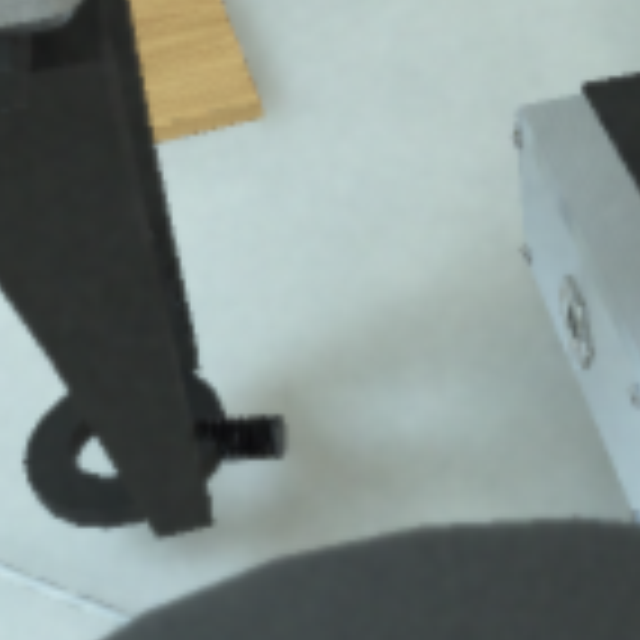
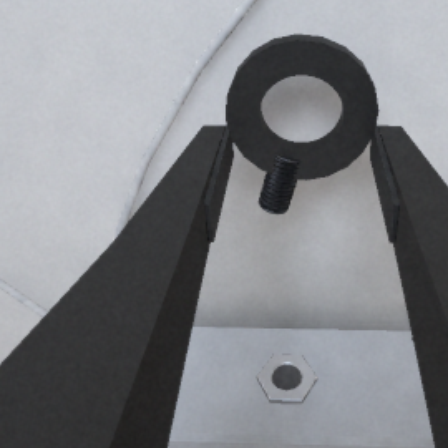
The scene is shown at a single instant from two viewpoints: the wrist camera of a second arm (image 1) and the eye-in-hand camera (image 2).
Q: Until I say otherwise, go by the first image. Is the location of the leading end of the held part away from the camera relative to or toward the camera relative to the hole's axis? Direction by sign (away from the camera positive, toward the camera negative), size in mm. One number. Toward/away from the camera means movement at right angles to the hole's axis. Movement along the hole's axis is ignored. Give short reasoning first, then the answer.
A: The first image: tip at x=281, y=436, hole at x=571, y=323
The second image: tip at x=273, y=205, hole at x=286, y=375
Let g be the gap along the axis, d the offset away from the first image's camera, and s the offset downward in the first image
s ≈ 9.9 mm
In the first image it looks 65.7 mm out along the axis: 0.98 g + 0.18 d = 65.7
In the second image it looks -3.3 mm across the axis (right is positive): 0.75 d - 0.66 s = -3.3
Solving: g = 66.2 mm, d = 4.3 mm
Answer: 4.3
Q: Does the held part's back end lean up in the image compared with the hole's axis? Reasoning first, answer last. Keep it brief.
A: Tip at x=281, y=436
50 mm back along its center line: x=51, y=446
If it were straight, that would be at x=40, y=492
The difference has a component of 41.5 px up in the image
At about 4.74 px/mm, that's 41.5 / 4.74 = 8.8 mm
Its back end leans asin(8.8 / 50) = 10° that way, so its tip points down in the image
Answer: yes
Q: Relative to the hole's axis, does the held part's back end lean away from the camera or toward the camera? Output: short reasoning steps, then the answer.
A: If it were straight, the held part would be seen about 93° from end-on
It's seen about 104° from end-on
Its back end leans 104 - 93 = 11° away from the camera, so its tip points toward the camera
Answer: away
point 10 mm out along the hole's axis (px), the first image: x=527, y=333
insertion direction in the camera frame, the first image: [0.96, -0.21, 0.16]
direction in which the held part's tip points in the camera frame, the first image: [1.00, -0.05, -0.04]
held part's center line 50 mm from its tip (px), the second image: x=318, y=54
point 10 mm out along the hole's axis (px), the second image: x=286, y=356
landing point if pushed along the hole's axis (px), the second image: x=277, y=352
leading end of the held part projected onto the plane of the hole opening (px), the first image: x=577, y=368
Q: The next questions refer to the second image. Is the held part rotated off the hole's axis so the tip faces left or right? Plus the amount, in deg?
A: left, 15°
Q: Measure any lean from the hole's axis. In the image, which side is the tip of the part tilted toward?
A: Left
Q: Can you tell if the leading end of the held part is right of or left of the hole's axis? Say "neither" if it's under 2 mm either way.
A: left
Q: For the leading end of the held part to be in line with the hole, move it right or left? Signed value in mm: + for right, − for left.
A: 3.2
